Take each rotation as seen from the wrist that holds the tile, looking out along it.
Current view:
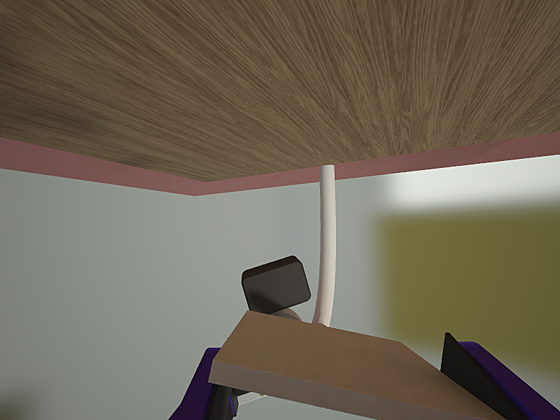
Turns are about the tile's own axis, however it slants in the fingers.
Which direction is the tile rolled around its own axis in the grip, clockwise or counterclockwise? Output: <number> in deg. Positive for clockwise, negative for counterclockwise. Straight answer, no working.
12
